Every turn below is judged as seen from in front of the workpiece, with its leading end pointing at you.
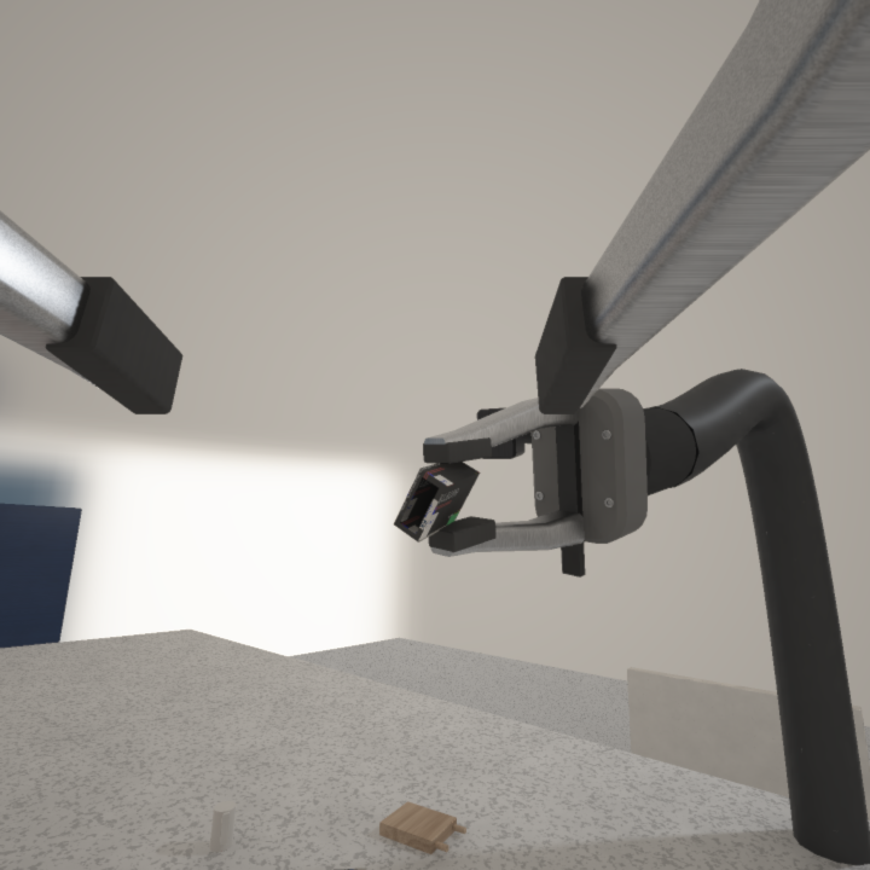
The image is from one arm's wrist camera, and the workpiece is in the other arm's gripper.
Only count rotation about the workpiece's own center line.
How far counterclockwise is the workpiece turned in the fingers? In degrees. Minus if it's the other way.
-32
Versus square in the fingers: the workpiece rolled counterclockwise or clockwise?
Clockwise
